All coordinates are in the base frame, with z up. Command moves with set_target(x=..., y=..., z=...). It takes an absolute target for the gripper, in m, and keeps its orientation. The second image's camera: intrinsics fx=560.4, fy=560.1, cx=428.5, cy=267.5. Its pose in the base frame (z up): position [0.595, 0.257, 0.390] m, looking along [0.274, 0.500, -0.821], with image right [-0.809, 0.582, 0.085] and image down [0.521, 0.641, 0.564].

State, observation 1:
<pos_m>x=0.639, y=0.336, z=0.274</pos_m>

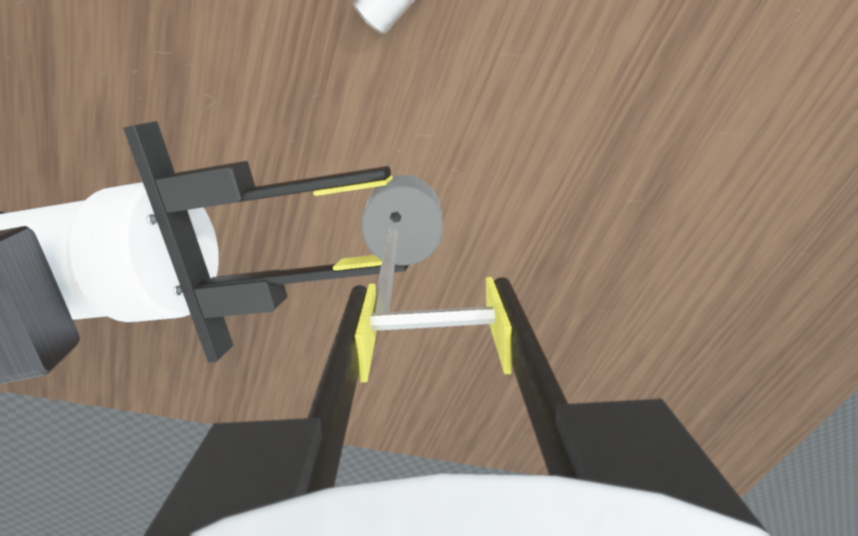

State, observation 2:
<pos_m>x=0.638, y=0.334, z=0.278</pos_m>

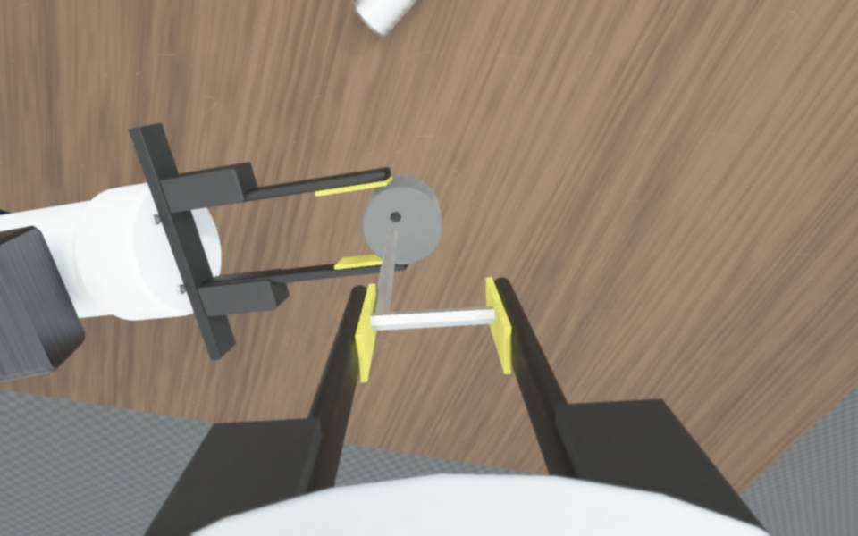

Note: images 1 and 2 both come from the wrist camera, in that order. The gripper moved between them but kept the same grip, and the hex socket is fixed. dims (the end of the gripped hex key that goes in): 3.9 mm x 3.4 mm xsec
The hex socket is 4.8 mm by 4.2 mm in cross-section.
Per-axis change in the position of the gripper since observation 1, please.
x=-0.001, y=-0.002, z=0.004

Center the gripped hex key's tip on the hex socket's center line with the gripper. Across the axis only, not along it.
set_target(x=0.639, y=0.335, z=0.278)

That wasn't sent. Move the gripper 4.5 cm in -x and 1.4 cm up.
set_target(x=0.593, y=0.334, z=0.292)
